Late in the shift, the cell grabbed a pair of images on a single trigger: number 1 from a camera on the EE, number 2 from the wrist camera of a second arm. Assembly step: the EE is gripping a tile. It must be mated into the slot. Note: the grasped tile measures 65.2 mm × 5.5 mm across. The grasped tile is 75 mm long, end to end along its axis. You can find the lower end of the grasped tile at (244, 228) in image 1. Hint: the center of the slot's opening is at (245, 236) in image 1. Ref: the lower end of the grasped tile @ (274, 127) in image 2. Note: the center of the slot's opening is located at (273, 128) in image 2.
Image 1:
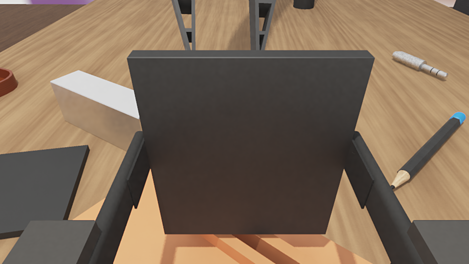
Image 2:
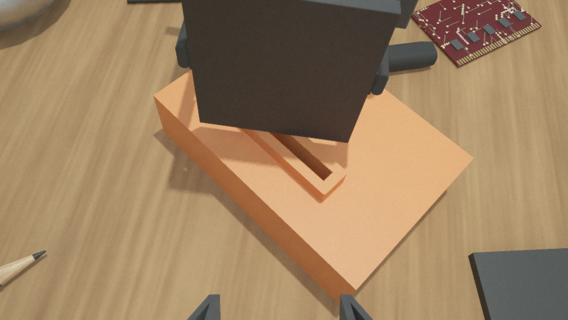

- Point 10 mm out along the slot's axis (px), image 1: (246, 220)
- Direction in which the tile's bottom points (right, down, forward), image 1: [0.00, 0.81, 0.58]
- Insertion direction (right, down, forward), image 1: [0.00, 0.81, 0.58]
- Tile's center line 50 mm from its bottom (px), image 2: (283, 49)
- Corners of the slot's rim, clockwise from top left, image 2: (219, 87), (228, 80), (332, 172), (323, 180)
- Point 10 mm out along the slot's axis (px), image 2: (275, 115)
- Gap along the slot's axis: 3 mm
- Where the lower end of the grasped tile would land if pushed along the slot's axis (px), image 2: (274, 131)
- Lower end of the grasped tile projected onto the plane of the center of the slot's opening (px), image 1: (244, 233)
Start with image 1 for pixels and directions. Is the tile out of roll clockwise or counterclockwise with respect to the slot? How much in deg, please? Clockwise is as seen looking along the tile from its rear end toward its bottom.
Counterclockwise, 38°
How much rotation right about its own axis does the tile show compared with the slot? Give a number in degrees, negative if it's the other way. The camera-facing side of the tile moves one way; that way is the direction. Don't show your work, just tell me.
38
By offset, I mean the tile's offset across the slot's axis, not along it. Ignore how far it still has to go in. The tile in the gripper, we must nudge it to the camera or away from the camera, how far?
To the camera, 1 mm.
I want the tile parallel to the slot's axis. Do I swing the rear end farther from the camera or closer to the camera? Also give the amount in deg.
0°
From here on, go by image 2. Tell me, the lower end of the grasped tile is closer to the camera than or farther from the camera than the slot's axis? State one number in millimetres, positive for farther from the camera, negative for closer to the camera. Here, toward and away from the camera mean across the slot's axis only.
-1
